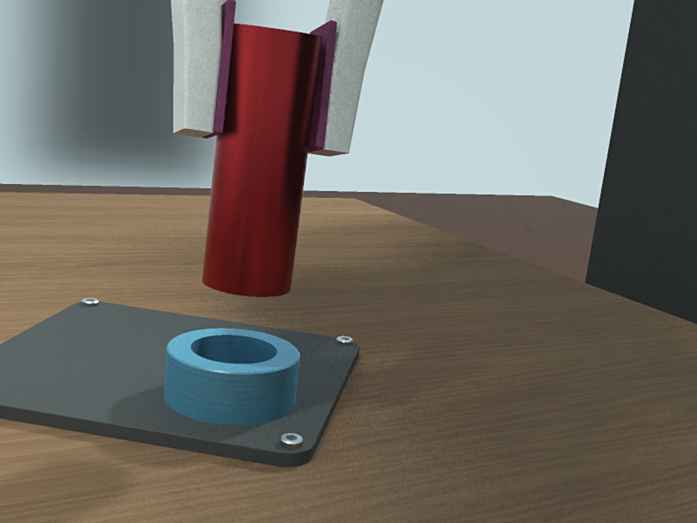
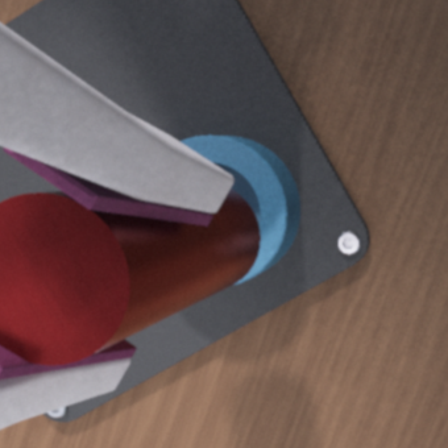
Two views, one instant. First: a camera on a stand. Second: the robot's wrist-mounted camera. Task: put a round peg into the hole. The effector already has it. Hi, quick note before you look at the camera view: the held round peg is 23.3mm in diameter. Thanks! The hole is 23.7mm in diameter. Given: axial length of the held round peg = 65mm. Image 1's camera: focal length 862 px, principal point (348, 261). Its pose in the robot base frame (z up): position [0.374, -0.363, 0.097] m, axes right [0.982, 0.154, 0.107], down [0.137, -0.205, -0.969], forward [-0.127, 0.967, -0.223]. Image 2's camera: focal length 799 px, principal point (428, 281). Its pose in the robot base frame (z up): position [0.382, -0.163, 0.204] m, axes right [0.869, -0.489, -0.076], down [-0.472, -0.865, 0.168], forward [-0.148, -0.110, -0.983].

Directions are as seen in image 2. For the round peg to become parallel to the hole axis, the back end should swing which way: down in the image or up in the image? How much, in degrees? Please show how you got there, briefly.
Tip at (206, 236)
50 mm back along its center line: (97, 266)
If it were straight, that would be at (92, 274)
The difference has a component of 6.3 px up in the image
At about 6.66 px/mm, that's 6.3 / 6.66 = 0.9 mm
Its back end leans asin(0.9 / 50) = 1° that way, so its tip points down in the image
So: Down, 1 degree
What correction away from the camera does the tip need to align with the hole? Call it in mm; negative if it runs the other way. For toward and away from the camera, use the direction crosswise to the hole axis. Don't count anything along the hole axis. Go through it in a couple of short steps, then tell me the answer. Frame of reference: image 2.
Image 2: tip at (206, 236), hole at (211, 212)
Image 1: tip at (246, 284), hole at (234, 348)
Let g be the gap along the axis, d the offset away from image 2's camera, and s the offset downward in image 2
s ≈ 4.9 mm
In image 2 it looks 2.3 mm out along the axis: 0.34 g + 0.94 d - 0.03 s = 2.3
In image 1 it looks 16.9 mm out along the axis: 0.94 g + 0.16 d - 0.29 s = 16.9
Solving: g = 20.3 mm, d = -4.7 mm
So: 4.7
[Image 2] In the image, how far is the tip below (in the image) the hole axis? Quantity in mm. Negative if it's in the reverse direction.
4.9
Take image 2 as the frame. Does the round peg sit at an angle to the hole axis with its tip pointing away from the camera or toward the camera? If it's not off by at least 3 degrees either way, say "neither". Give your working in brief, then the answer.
Tip at (206, 236)
50 mm back along its center line: (97, 266)
If it were straight, that would be at (92, 274)
The difference has a component of 6.9 px toward the camera
At about 6.24 px/mm, that's 6.9 / 6.24 = 1.1 mm
Its back end leans asin(1.1 / 50) = 1° that way, so its tip points away from the camera
So: neither
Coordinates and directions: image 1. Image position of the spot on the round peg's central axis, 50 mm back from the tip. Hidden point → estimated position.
(268, 91)
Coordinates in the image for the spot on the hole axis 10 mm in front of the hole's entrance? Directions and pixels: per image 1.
(237, 313)
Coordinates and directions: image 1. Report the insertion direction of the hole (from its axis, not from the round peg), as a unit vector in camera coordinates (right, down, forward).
[-0.11, 0.97, 0.22]
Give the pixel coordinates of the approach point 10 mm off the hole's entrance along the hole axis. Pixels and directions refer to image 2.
(196, 216)
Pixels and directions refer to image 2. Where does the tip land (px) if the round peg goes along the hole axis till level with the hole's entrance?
(236, 227)
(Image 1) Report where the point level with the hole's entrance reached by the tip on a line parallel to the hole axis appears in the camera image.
(240, 357)
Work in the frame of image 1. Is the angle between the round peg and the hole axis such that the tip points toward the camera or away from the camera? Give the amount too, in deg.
0 degrees
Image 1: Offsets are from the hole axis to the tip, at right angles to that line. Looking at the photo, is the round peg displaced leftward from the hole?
No
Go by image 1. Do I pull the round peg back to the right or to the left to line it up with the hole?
left
